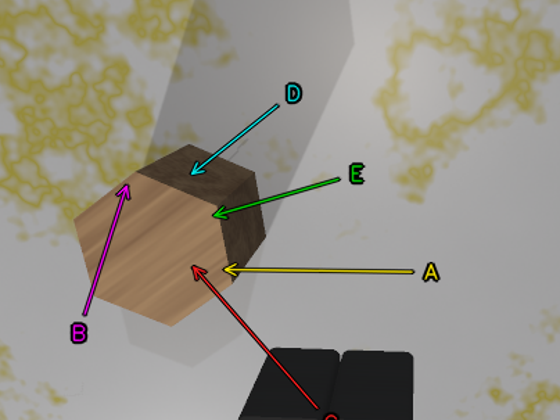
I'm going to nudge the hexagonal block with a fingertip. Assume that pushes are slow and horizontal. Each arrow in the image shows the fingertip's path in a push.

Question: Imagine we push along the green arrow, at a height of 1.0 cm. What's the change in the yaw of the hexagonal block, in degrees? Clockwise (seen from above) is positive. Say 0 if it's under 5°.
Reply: 0
